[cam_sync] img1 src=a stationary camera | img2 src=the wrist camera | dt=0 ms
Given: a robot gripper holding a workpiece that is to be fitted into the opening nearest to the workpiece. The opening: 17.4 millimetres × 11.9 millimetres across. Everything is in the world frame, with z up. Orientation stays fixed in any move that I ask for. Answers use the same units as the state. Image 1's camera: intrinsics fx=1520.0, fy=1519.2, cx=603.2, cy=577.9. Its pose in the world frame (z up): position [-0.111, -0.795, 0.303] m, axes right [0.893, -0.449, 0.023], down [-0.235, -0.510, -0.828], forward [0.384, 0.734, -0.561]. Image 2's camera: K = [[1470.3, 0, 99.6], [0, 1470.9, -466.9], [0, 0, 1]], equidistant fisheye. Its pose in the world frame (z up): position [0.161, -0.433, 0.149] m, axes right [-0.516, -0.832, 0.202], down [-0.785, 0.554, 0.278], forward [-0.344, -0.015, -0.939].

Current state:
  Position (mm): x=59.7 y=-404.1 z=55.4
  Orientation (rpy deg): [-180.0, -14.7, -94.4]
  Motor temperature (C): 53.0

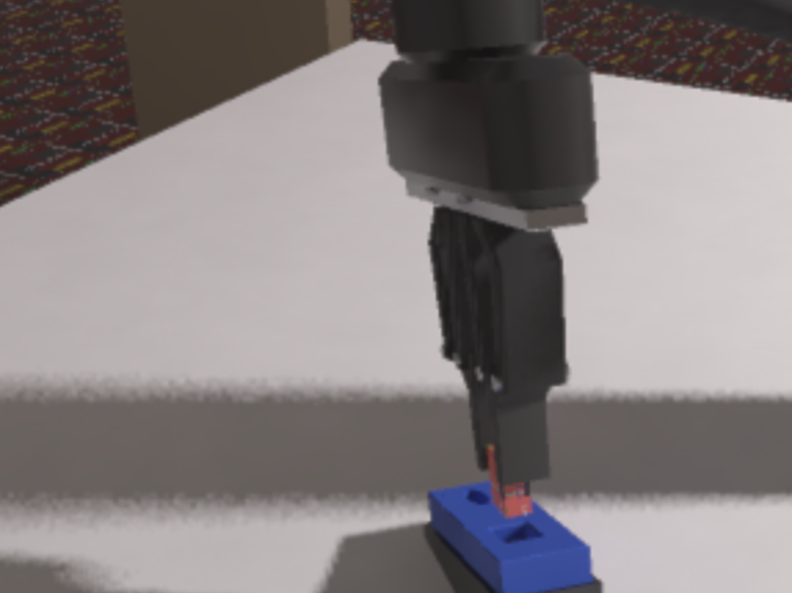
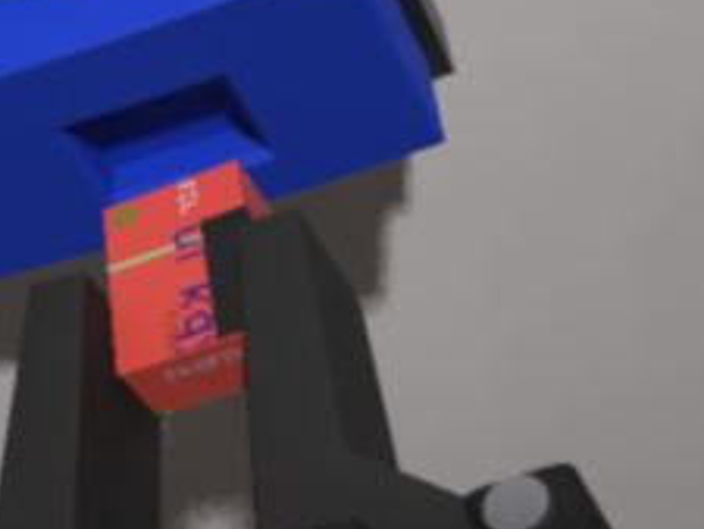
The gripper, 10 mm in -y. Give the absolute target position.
x=59.7 y=-414.1 z=55.4
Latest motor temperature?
53.0 C
